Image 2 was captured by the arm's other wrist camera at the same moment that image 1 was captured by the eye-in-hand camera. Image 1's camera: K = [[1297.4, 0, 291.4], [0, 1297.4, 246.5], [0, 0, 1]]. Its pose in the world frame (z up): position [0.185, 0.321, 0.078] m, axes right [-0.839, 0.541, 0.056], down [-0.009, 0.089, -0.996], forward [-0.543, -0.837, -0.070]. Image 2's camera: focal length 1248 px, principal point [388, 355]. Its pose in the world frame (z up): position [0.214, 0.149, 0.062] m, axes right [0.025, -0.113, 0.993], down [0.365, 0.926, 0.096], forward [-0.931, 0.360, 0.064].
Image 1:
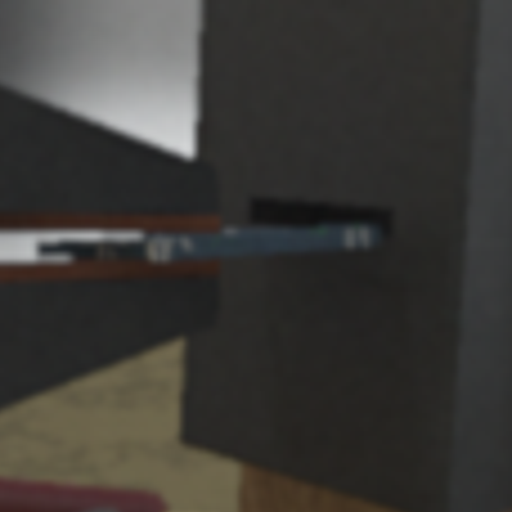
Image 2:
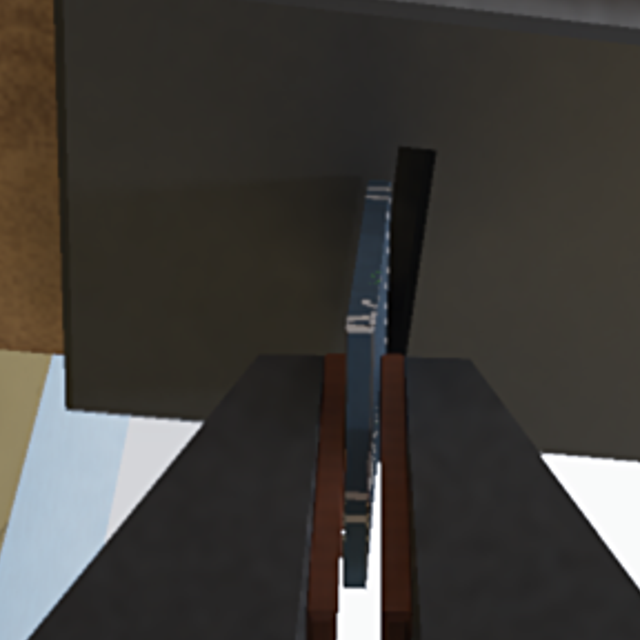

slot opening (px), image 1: [317, 216]
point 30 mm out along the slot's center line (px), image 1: [124, 214]
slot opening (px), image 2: [401, 265]
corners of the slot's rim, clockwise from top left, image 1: [249, 196], [394, 209], [392, 240], [248, 223]
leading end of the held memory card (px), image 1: [314, 236]
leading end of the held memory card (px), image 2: [376, 293]
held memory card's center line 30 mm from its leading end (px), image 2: [358, 454]
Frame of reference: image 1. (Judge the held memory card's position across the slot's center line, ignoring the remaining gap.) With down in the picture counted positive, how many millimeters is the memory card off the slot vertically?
2 mm
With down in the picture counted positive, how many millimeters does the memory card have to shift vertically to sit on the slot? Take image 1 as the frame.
-2 mm
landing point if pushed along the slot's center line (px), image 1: [328, 236]
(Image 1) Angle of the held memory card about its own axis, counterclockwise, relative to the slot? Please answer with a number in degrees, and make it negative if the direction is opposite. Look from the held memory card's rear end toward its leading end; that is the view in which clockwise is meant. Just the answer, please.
5
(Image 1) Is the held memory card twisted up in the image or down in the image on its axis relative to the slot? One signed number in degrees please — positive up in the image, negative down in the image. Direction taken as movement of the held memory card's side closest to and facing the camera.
5
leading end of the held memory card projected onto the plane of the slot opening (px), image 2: [376, 281]
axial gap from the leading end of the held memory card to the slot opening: 2 mm
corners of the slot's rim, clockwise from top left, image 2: [398, 145], [437, 150], [404, 372], [369, 369]
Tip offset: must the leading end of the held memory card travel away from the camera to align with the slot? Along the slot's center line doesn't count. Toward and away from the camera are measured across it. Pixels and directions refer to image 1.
yes
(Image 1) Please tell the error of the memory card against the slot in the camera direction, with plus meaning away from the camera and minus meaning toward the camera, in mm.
-2 mm
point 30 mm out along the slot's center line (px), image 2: [405, 443]
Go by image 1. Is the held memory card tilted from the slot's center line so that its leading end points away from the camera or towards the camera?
towards
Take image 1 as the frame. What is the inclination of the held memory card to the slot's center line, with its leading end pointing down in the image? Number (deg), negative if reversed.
-3
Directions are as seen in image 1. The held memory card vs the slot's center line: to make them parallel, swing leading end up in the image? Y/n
no
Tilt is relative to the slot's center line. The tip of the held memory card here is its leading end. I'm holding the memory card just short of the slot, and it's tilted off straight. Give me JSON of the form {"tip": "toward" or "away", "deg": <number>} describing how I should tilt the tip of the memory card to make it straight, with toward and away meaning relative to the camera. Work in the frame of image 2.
{"tip": "toward", "deg": 5}
